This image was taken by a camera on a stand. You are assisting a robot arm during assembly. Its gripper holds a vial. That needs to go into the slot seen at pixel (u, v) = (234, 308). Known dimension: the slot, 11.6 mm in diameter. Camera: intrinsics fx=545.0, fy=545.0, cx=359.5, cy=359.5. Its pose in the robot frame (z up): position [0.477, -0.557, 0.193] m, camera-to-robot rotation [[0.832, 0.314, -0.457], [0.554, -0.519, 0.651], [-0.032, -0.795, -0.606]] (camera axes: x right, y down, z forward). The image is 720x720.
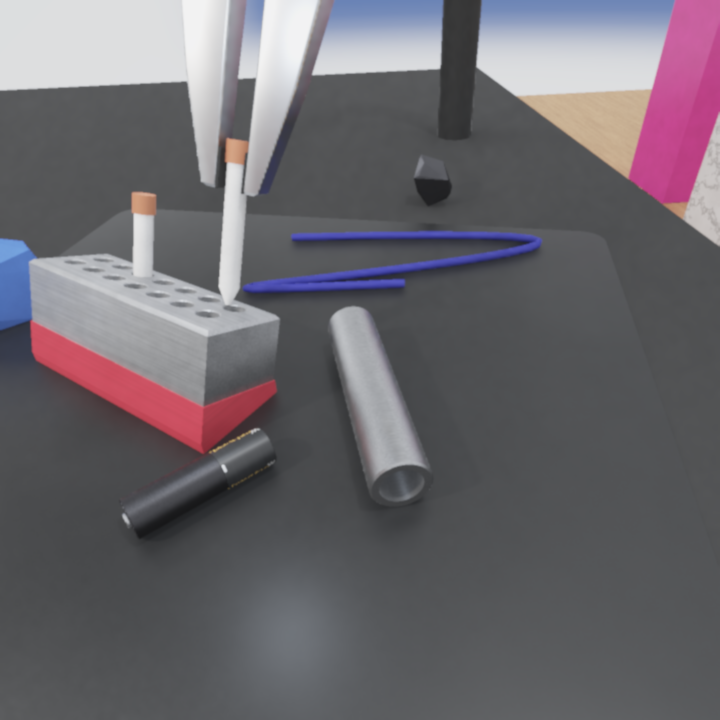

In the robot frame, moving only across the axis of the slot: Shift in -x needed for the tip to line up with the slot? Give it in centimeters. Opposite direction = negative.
-0.63

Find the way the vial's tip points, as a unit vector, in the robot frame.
[0.00, -0.34, -0.94]

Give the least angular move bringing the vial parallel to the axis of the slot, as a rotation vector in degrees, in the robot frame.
[0, 0, 0]

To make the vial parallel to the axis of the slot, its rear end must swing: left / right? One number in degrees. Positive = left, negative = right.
0.0

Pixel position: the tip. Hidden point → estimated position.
[228, 304]

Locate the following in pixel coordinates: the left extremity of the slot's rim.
[223, 307]

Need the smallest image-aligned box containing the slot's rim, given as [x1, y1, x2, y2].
[223, 304, 246, 311]

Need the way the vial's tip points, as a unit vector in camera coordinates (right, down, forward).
[-0.16, 0.92, 0.35]

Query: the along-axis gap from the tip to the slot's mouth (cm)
0.01 cm

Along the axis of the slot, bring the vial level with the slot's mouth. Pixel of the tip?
[227, 304]
